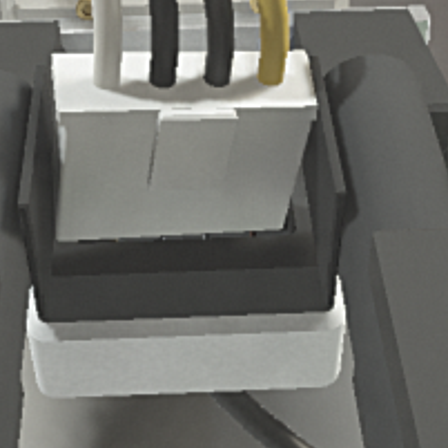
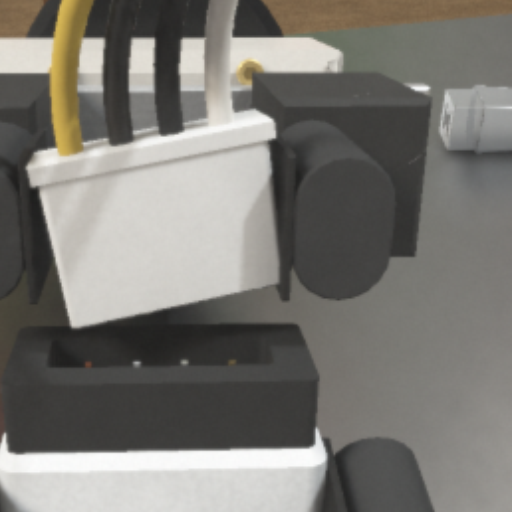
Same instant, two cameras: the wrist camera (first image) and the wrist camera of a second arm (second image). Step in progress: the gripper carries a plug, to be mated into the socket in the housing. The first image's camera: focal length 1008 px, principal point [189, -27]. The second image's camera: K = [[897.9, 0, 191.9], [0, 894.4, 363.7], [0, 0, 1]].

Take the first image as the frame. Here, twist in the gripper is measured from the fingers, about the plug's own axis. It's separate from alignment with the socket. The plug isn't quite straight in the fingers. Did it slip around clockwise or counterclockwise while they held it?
It slipped around counterclockwise, 9 degrees.

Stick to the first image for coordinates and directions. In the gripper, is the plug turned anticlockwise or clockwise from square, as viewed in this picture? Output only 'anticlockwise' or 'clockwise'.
anticlockwise

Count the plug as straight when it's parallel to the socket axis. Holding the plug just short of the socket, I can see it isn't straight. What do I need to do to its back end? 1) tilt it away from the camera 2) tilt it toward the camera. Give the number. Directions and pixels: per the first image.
2

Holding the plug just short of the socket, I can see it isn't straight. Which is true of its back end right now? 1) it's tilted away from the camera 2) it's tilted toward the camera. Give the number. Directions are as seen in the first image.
1

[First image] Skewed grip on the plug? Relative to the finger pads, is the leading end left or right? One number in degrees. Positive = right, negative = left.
-9

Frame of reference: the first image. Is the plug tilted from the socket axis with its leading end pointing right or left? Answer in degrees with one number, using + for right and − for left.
-9

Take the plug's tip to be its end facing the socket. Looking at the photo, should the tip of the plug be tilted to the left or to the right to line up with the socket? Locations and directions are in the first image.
To the right.

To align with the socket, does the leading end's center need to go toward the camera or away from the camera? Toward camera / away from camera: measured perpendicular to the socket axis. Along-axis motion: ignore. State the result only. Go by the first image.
away

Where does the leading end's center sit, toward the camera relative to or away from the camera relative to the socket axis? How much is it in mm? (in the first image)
toward, 5 mm

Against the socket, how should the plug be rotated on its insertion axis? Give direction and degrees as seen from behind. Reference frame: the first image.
Clockwise 9°

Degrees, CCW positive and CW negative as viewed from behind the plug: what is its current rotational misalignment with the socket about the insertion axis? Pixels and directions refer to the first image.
9°

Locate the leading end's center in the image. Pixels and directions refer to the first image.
[166, 208]

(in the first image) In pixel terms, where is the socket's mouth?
[182, 209]

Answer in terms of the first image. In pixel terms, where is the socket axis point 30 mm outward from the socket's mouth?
[176, 24]

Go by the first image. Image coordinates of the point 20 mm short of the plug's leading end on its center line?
[189, 80]

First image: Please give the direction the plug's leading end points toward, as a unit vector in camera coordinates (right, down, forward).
[-0.14, 0.81, 0.57]

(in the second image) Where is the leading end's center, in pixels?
[174, 295]

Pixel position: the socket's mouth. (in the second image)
[160, 351]

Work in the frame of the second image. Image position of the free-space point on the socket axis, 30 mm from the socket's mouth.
[156, 103]

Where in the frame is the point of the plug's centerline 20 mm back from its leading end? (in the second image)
[146, 138]

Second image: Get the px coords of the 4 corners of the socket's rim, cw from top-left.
[52, 339], [266, 336], [275, 364], [44, 368]

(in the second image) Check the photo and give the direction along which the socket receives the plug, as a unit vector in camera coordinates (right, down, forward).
[0.00, 0.91, 0.40]

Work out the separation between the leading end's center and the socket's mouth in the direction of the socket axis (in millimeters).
6 mm

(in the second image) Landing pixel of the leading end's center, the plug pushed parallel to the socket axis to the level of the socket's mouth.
[175, 337]

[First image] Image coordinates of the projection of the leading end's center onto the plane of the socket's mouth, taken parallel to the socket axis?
[168, 239]

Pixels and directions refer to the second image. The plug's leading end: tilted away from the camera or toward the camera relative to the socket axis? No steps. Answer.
away

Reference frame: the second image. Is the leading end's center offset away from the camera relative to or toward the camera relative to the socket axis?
away

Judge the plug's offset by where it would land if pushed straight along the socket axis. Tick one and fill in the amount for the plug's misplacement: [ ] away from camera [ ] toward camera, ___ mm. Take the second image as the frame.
Away from camera, 5 mm
